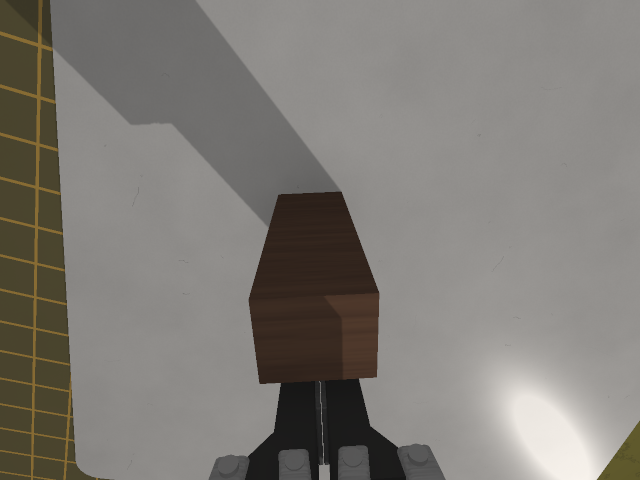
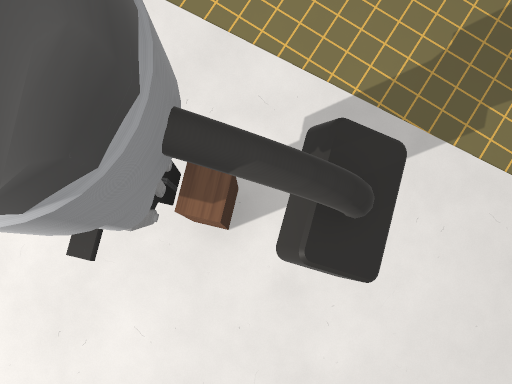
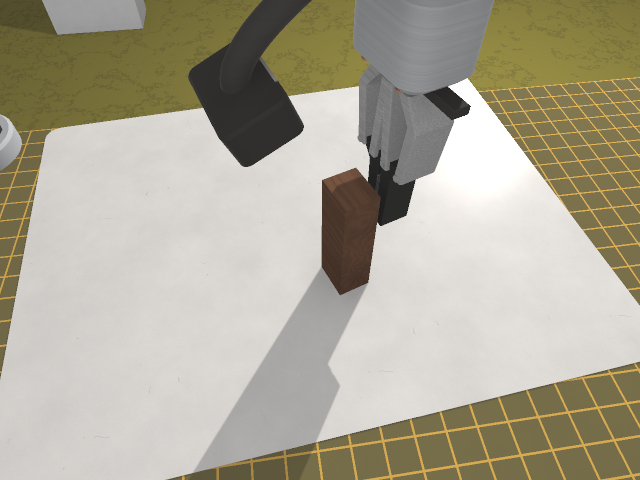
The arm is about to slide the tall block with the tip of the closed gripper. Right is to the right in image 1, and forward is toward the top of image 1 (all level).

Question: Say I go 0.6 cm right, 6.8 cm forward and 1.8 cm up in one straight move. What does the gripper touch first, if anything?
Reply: The tall block
